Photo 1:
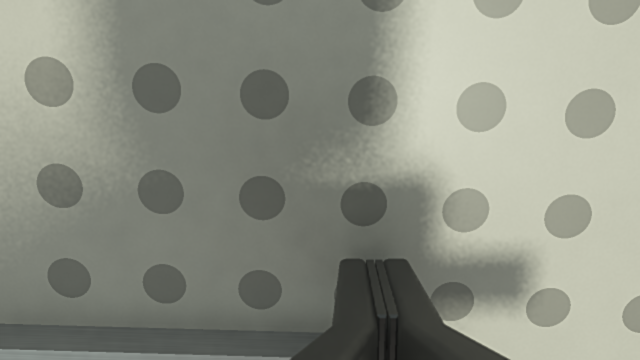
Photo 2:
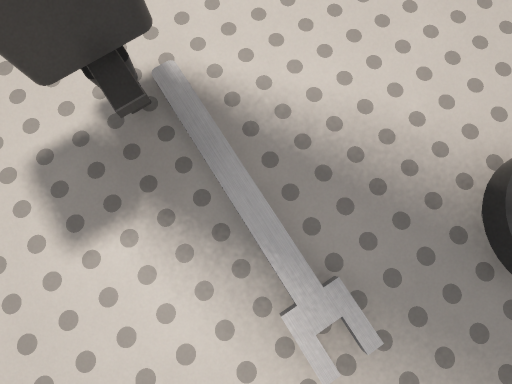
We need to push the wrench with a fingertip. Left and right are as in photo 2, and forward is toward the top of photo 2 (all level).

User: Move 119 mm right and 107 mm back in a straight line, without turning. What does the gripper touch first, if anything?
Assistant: The wrench
